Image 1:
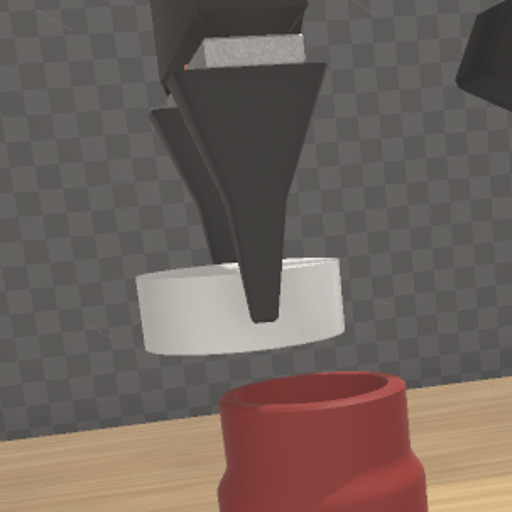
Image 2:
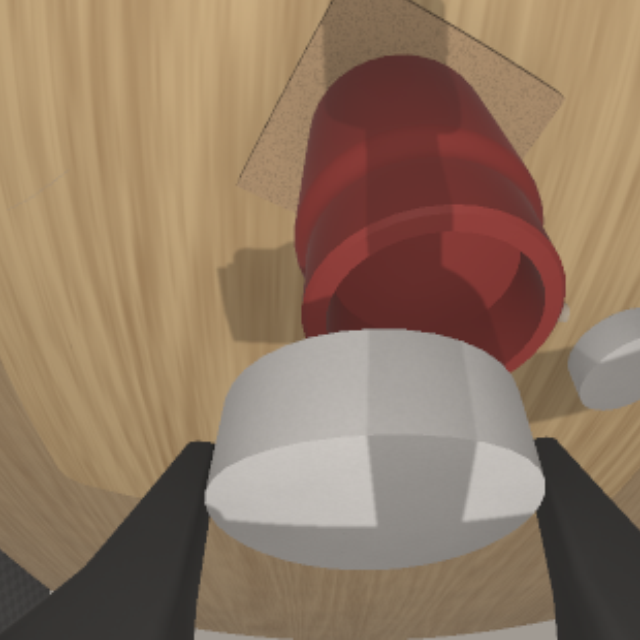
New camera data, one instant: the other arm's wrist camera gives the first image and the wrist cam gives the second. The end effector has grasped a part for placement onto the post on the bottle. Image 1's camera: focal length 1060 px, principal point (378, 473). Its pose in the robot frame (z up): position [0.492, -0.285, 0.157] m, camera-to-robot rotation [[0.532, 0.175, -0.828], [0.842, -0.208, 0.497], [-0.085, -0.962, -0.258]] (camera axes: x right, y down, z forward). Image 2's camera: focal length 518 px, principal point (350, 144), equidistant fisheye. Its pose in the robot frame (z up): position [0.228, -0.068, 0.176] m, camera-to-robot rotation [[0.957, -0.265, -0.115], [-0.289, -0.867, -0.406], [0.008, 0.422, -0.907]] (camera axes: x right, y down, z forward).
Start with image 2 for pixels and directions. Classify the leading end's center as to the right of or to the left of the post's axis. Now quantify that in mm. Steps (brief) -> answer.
Leading end at (372, 428), post at (438, 322)
Gap along the axis ≈ 14.6 mm
Pushed straight on, it lands at (370, 373)
Its miss has a component of 73.5 px to the left
Scale that way ≈ 4.84 px/mm
Offset = 73.5 / 4.84 = 15.2 mm
Final answer: Left, 15.2 mm
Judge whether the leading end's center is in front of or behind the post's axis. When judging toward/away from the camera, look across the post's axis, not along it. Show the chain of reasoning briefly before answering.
Image 2: leading end at (372, 428), post at (438, 322)
Image 1: leading end at (246, 339), post at (312, 388)
Let g be the gap along the axis, d the offset away from image 2's camera, and s the offset to the right in image 2
s ≈ -15.2 mm
In image 2 it looks 18.8 mm out along the axis: 0.72 g + 0.69 d + 0.07 s = 18.8
In image 1 it looks 16.1 mm out along the axis: 0.98 g - 0.06 d - 0.16 s = 16.1
Solving: g = 14.8 mm, d = 13.4 mm
Final answer: Behind
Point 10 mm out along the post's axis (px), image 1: (308, 353)
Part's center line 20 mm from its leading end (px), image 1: (238, 269)
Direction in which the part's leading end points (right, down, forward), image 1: [0.08, 0.96, 0.25]
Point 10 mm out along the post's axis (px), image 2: (445, 359)
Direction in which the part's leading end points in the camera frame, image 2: [0.00, -0.42, 0.91]
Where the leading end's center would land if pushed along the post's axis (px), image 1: (251, 388)
